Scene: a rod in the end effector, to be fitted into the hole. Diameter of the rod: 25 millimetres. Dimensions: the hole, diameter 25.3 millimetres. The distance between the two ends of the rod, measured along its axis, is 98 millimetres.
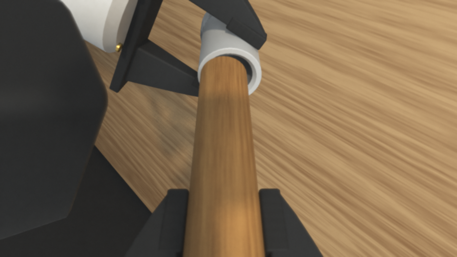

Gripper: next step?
Shift the rod 3.3 mm right and 1.0 mm farther from the camera. Then slide it straight in.
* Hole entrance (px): (229, 77)
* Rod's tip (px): (223, 76)
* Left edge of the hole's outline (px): (206, 77)
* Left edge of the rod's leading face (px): (200, 76)
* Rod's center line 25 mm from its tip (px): (223, 108)
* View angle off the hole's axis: 36 deg
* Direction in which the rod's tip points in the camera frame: [-0.01, -0.75, 0.66]

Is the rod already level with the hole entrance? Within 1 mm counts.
Yes
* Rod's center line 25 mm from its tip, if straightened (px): (223, 107)
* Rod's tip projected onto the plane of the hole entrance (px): (223, 75)
